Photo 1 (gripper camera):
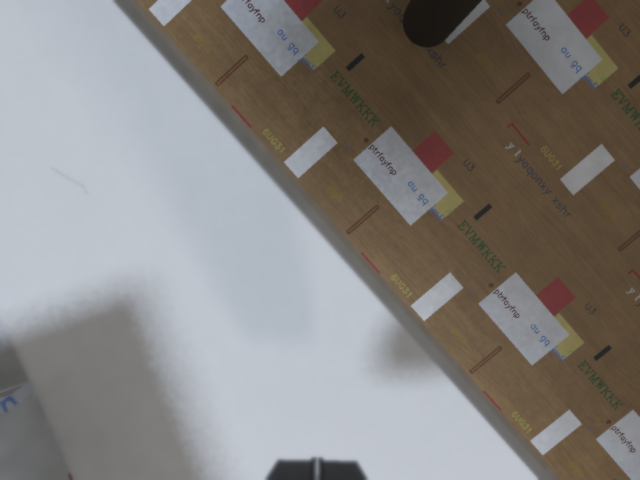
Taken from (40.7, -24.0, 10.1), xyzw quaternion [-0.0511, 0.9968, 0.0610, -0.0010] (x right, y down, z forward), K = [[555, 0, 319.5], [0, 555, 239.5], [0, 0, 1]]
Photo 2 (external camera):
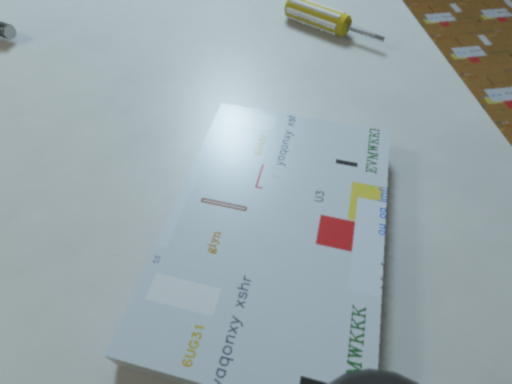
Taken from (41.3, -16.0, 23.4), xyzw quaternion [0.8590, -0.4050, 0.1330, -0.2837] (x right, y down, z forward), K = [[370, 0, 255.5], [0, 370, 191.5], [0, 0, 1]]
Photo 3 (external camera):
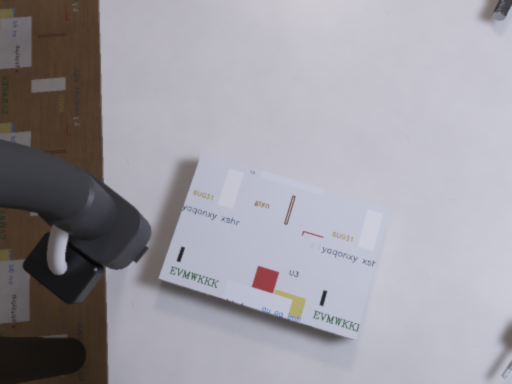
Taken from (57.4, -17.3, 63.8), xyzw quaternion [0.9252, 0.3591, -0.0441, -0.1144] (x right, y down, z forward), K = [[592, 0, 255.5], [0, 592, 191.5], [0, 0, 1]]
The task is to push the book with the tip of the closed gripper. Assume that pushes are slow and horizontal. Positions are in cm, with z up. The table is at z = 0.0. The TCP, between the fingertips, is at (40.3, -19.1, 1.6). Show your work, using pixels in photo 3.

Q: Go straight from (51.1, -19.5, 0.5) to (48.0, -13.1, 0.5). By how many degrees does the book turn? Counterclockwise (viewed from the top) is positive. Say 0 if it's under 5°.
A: Center of mass: (275, 244)
Path: (197, 314) to (217, 249)
Looking along the push, its line passes 5.8 cm left of the center of mass.
Pushing on the left turns it clockwise.
Answer: -20
